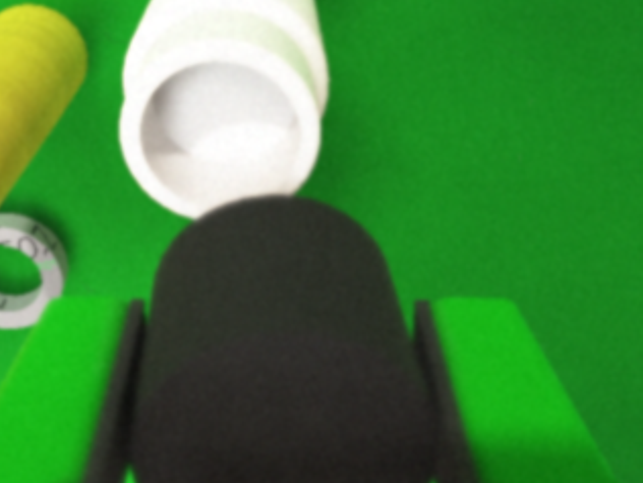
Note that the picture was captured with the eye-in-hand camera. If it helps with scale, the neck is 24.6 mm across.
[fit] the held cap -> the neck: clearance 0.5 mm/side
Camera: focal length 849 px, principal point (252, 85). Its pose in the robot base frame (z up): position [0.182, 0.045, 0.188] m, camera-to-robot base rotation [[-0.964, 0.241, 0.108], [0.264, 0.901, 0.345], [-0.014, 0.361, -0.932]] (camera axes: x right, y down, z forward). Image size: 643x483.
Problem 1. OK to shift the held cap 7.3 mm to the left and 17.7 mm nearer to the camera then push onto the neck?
Not yet. Swing the held cap's tail end 2° to the left, pivoting on its leading end. Then make that move, and slide it straight on.
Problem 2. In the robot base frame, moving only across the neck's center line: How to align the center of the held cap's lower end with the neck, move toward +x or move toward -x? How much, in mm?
+x, 1.6 mm
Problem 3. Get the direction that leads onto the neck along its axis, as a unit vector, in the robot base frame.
[0.00, 0.00, -1.00]
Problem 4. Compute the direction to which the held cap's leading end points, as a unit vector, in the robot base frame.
[0.04, -0.03, -1.00]
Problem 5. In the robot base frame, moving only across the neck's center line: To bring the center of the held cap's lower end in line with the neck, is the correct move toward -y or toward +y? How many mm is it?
-y, 19.1 mm
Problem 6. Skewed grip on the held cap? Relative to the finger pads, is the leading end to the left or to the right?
Left
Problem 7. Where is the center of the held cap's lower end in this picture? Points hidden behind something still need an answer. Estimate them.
(272, 298)
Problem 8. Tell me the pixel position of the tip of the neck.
(219, 136)
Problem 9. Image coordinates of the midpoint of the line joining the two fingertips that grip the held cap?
(279, 333)
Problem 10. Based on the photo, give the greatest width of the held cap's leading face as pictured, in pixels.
240 px
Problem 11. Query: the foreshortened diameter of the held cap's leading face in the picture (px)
200 px
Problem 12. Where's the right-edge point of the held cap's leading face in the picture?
(391, 300)
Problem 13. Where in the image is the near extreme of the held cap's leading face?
(278, 192)
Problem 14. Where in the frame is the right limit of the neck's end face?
(315, 140)
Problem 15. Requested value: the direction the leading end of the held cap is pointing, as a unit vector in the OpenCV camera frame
[-0.03, -0.37, 0.93]
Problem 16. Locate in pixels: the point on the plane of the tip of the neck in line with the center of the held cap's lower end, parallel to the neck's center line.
(271, 262)
